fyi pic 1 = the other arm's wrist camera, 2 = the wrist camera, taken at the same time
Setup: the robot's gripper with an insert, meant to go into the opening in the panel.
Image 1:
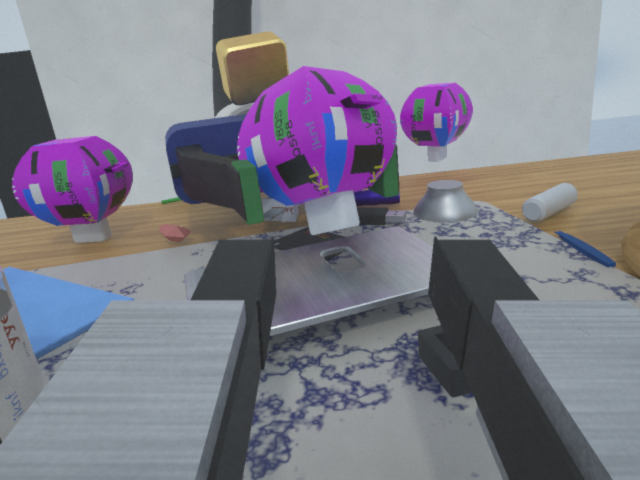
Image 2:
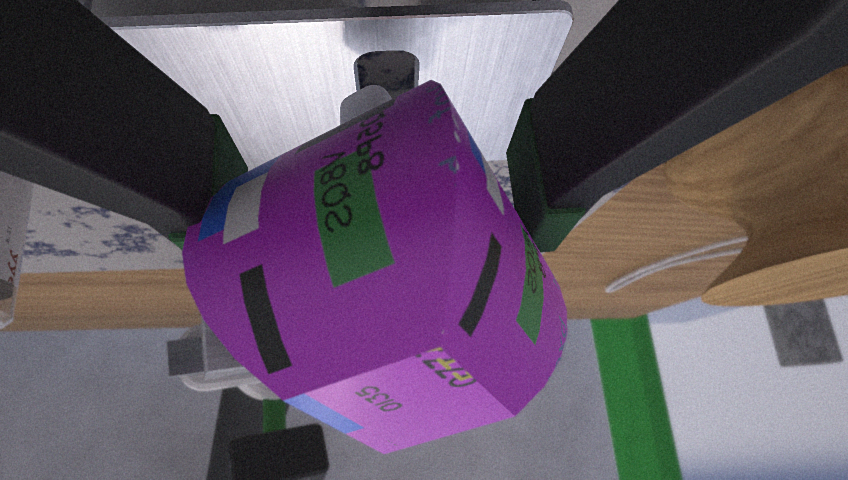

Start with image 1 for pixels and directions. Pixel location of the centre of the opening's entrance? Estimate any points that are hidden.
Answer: (342, 258)
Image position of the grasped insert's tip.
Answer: (334, 230)
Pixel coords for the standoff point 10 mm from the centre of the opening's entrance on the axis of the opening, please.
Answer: (340, 238)
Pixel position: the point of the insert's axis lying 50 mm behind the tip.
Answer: (313, 127)
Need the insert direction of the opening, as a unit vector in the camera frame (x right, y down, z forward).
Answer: [0.10, 0.93, 0.34]
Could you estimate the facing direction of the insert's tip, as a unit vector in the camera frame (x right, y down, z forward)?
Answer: [0.20, 0.98, -0.01]
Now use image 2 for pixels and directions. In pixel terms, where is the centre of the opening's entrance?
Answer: (387, 88)
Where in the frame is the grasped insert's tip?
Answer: (384, 127)
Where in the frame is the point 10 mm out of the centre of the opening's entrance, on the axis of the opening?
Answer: (389, 121)
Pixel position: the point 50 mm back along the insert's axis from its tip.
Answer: (398, 295)
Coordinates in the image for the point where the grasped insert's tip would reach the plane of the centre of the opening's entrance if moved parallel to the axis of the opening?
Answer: (381, 80)
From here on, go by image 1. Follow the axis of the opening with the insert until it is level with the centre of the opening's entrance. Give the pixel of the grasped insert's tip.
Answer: (337, 256)
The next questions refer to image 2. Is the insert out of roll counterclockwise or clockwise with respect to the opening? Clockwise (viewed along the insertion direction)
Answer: counterclockwise
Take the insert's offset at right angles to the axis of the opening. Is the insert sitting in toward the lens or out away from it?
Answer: in
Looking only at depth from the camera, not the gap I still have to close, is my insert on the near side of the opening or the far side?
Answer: It's on the near side.
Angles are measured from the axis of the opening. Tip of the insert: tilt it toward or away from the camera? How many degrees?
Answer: Toward, 21°
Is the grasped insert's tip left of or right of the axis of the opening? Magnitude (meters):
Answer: left, 0.0014 m
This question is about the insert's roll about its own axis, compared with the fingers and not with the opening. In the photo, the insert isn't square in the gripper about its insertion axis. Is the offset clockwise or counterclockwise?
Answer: Counterclockwise
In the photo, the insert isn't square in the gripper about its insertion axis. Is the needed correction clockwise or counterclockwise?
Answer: Clockwise
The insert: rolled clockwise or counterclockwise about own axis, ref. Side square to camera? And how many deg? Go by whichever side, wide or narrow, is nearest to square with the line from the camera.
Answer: counterclockwise, 27°
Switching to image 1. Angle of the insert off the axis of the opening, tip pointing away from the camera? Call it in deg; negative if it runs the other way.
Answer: -20
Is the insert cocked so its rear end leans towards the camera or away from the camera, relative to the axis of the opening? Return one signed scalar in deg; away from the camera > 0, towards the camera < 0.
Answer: +20
